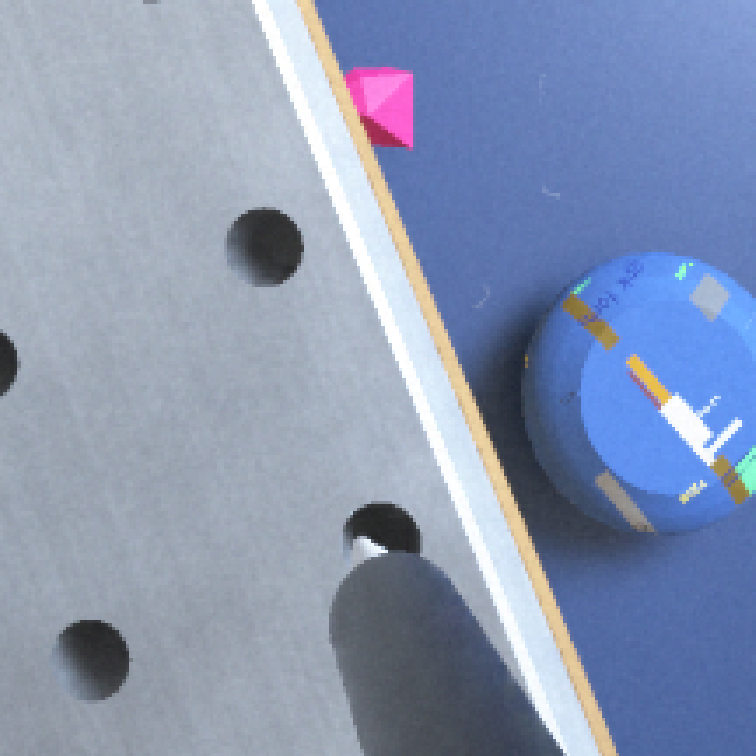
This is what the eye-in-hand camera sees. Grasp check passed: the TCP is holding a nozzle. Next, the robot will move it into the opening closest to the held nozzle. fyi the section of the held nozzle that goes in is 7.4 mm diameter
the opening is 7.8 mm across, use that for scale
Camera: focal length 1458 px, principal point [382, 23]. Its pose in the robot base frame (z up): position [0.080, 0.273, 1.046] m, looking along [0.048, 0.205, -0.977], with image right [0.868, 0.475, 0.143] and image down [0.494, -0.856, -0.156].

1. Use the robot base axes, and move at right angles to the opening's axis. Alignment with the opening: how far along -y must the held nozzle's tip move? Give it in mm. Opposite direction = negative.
1
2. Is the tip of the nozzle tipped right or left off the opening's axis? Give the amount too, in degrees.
9° left
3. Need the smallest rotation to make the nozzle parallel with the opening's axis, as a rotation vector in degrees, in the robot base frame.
[7, -7, 0]
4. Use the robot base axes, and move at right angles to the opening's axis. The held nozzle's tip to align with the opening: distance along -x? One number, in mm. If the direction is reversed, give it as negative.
-2
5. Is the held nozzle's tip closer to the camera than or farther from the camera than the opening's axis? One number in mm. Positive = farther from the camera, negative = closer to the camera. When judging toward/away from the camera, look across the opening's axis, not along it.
-2
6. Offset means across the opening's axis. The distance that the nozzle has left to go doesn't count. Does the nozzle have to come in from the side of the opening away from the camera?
No
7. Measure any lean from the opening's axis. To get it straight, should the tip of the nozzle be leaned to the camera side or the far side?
Lean it 5° to the camera side.
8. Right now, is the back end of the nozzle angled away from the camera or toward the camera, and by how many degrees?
Toward the camera, 5 degrees
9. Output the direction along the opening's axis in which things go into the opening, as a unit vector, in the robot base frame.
[0.13, 0.17, -0.98]
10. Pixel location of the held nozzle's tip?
[361, 544]
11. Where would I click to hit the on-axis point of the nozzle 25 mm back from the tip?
[395, 619]
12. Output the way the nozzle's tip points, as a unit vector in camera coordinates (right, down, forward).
[-0.12, 0.13, 0.98]
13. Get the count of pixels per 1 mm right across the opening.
10.4
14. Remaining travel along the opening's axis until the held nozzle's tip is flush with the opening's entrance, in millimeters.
8 mm
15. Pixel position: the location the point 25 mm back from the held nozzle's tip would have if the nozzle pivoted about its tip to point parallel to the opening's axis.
[337, 638]
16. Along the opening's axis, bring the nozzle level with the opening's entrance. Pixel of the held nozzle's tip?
[366, 522]
